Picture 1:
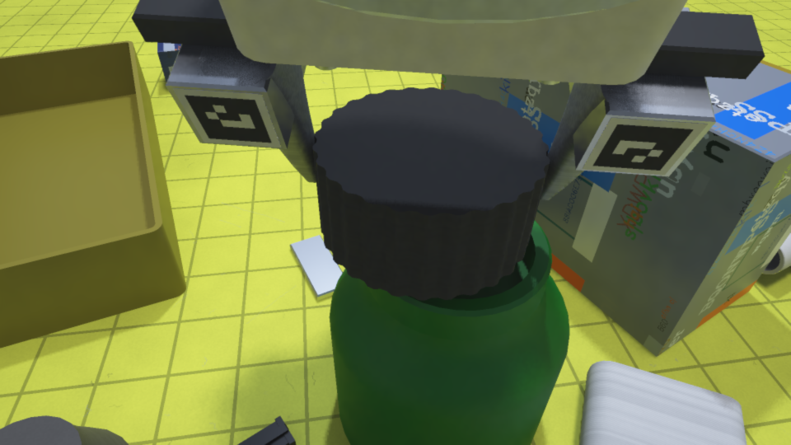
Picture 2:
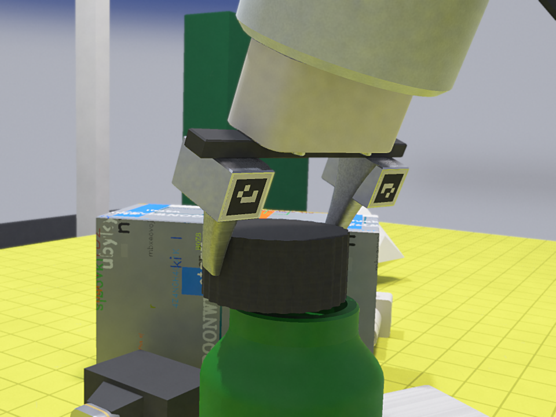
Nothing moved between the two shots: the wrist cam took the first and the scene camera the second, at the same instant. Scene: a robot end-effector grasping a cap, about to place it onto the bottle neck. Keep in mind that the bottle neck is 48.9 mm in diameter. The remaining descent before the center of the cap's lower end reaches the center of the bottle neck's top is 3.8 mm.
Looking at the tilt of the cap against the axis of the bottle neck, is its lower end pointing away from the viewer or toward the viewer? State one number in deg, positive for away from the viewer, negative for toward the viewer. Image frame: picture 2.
-0.2

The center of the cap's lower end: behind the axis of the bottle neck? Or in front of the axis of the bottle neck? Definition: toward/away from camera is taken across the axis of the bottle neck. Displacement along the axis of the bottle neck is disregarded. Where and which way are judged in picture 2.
in front
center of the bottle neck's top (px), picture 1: (457, 240)
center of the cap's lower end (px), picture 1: (424, 221)
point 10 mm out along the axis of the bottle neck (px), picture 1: (461, 210)
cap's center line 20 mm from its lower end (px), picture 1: (429, 156)
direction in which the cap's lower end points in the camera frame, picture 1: [-0.03, 0.75, 0.66]
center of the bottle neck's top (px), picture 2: (294, 300)
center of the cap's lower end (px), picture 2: (274, 293)
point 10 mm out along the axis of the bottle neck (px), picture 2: (295, 274)
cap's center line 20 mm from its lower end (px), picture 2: (276, 240)
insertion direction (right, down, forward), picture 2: [-0.03, 0.99, 0.12]
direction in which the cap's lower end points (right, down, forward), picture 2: [-0.04, 0.99, 0.12]
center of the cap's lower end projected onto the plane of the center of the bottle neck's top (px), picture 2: (273, 303)
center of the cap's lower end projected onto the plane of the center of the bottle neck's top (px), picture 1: (423, 232)
